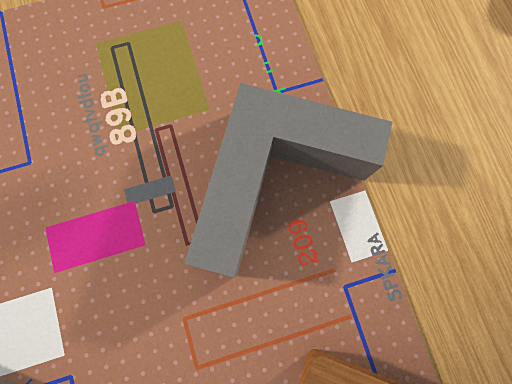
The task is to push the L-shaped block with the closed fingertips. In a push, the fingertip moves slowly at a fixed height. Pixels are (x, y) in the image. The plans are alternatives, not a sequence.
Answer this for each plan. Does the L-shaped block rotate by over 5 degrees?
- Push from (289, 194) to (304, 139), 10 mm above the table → Yes
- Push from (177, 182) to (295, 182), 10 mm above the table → Yes
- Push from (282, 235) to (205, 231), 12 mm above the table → Yes
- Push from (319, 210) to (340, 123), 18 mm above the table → Yes
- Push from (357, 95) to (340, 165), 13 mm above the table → Yes
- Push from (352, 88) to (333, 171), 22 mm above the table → Yes
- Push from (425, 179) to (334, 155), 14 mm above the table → Yes
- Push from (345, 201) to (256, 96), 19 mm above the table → Yes
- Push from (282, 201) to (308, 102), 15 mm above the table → Yes
